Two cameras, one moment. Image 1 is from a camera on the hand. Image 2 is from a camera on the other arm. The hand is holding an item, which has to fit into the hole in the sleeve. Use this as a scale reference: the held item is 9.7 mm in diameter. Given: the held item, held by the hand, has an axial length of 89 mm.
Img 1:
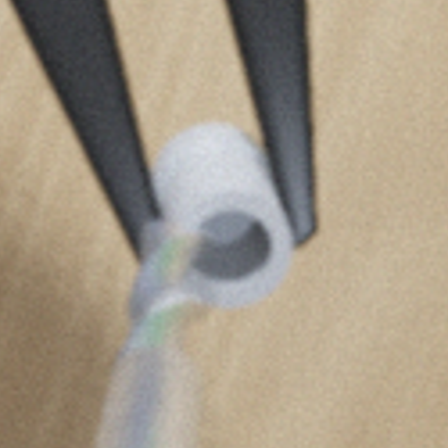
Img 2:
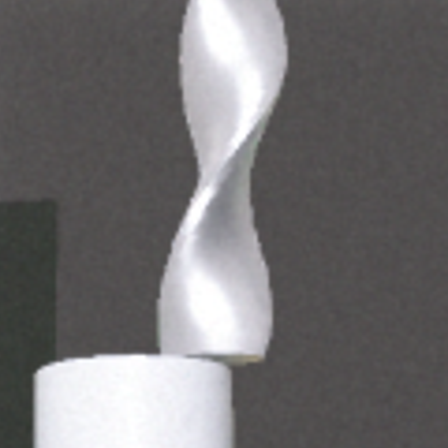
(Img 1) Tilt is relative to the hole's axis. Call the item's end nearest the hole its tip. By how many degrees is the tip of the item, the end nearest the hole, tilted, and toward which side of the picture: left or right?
5.5° to the right

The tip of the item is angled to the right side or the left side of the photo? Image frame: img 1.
It is angled to the right side.

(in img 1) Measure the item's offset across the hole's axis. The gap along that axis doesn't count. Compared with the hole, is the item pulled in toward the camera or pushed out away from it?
Pulled in

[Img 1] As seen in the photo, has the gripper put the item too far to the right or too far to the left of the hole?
It has put it too far to the left.
